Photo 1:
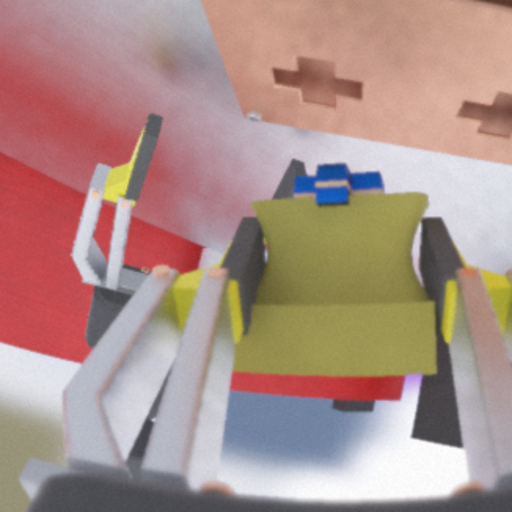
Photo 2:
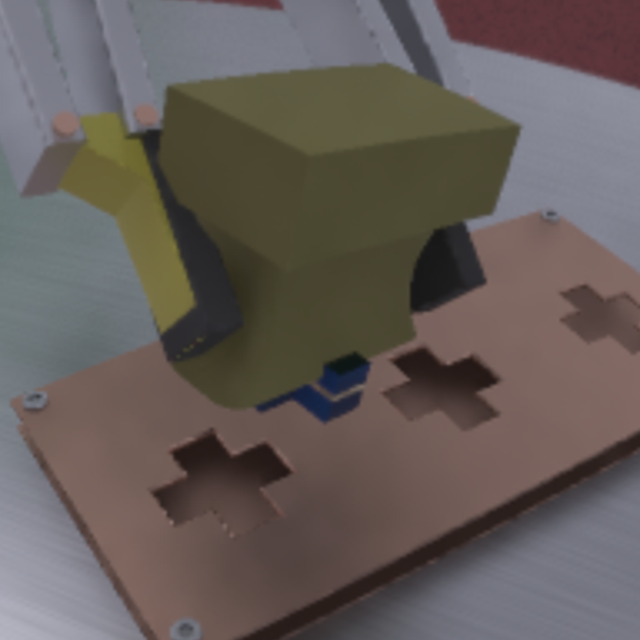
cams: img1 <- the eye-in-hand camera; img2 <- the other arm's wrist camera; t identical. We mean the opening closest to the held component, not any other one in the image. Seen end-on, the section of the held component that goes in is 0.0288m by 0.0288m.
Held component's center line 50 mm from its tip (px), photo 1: [339, 330]

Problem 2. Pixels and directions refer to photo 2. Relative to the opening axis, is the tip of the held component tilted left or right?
Left

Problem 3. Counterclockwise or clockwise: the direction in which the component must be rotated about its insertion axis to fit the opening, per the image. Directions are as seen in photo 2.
clockwise

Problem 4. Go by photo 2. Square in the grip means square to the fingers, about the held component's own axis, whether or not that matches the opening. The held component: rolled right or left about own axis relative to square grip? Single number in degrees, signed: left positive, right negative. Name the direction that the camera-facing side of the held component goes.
-10
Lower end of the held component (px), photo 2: [293, 381]
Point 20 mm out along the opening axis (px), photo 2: [220, 419]
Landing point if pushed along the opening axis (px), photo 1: [356, 100]
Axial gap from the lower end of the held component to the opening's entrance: 30 mm
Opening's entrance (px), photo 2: [223, 479]

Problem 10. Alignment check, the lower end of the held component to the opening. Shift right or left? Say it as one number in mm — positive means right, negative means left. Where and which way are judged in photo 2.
-16

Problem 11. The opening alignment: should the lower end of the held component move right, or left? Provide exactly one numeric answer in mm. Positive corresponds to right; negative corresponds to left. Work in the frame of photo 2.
-16

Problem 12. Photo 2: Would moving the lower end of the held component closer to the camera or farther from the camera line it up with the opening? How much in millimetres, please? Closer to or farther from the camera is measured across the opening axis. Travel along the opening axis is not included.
Closer, 2 mm

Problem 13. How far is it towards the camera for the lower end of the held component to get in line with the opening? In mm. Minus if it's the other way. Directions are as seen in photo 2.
2
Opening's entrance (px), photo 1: [316, 84]
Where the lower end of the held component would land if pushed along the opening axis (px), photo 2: [289, 475]
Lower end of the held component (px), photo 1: [340, 178]

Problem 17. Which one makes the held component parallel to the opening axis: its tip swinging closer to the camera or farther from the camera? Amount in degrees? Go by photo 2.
Farther, 6°

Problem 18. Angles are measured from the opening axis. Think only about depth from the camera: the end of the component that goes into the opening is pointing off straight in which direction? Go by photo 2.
Toward the camera
